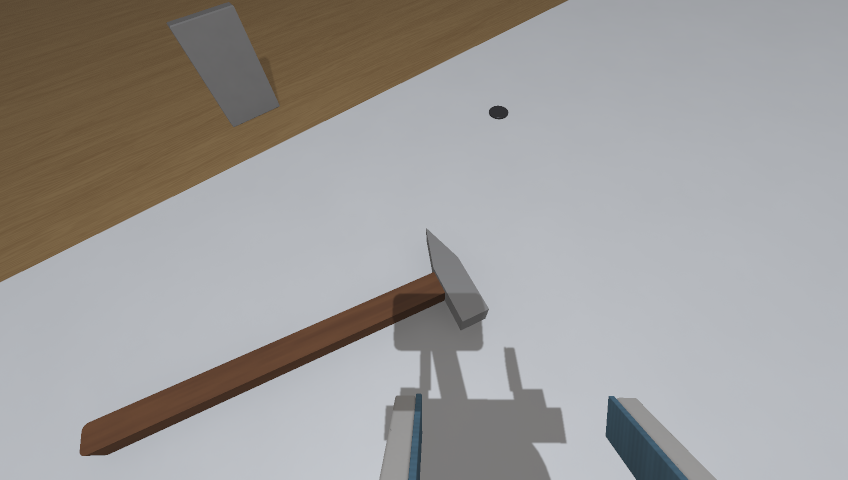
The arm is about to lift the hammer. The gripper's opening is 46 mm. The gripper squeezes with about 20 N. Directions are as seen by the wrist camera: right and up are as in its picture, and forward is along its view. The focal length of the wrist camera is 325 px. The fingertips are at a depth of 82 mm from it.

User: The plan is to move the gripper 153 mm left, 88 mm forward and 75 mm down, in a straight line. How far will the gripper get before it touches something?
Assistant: All the way

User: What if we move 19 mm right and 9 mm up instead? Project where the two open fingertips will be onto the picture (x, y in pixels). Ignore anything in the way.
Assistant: (498, 379) and (683, 380)

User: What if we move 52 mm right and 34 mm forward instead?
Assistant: (568, 362) and (700, 363)
